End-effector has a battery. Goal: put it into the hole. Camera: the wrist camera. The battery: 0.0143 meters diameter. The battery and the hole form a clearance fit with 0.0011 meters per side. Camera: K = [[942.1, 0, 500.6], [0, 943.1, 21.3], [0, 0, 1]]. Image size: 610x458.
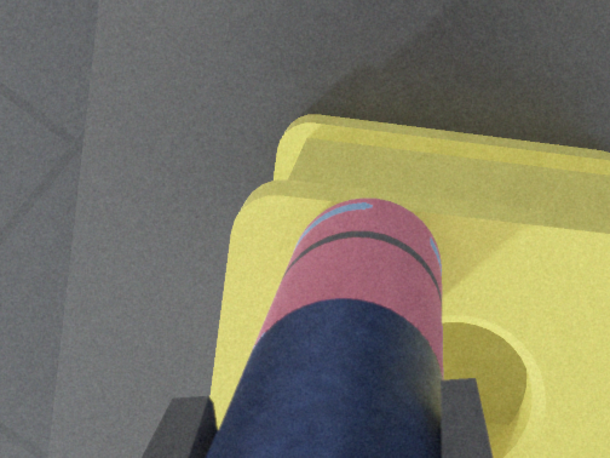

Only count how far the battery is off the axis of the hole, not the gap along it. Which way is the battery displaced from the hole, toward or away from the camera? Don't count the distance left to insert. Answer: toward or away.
toward
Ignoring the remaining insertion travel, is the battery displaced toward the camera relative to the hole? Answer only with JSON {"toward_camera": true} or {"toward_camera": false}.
{"toward_camera": true}
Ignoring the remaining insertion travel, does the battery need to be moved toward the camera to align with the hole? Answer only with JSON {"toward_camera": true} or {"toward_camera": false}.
{"toward_camera": false}
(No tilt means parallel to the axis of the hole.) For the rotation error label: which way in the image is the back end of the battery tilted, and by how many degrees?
Left, 2°
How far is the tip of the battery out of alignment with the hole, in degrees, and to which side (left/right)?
2 degrees, right
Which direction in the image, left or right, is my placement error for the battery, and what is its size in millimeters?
Left, 8 mm
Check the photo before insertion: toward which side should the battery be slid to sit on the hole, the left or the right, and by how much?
The right, 8 mm
